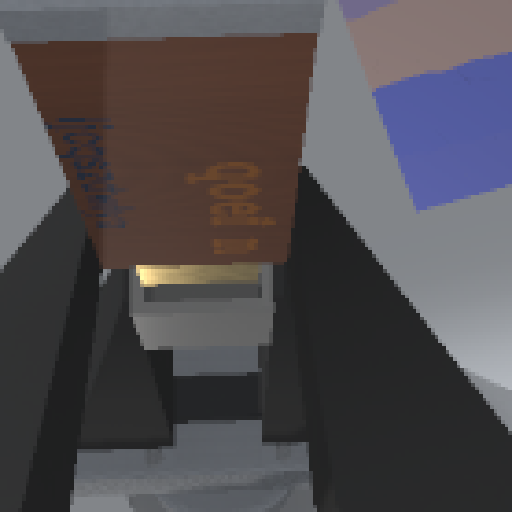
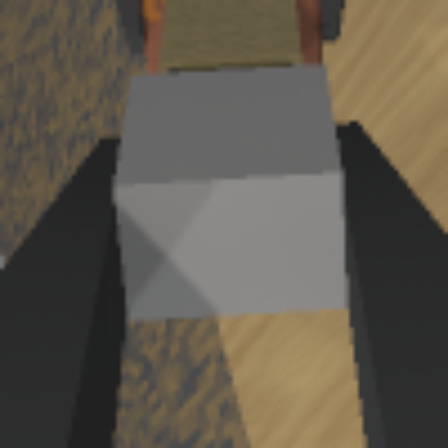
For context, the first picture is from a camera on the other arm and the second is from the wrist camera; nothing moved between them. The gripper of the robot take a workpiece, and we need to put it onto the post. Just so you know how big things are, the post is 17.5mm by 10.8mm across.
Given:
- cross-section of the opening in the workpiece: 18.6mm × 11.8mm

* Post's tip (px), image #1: [199, 248]
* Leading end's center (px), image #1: [201, 263]
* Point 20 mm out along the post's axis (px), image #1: [203, 281]
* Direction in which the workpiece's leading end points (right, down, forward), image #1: [0.01, -0.40, -0.92]
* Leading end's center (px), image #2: [232, 129]
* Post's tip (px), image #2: [232, 98]
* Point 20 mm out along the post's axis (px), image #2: [232, 174]
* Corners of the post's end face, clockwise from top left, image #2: [158, 62], [301, 54], [305, 133], [165, 141]
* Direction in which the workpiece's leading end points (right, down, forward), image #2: [-0.02, -0.39, 0.92]
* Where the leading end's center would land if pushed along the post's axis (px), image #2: [232, 98]
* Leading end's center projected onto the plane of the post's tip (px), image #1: [199, 248]
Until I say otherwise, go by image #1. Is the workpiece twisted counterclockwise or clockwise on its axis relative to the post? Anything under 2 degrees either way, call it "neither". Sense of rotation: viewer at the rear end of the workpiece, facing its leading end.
neither
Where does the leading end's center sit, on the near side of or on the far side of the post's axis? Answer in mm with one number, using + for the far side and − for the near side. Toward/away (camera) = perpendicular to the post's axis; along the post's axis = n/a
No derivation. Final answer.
0.0
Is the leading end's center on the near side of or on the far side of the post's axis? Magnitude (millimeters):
0.0 mm
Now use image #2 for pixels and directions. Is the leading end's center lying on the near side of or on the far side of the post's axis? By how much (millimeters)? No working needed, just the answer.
0.0 mm
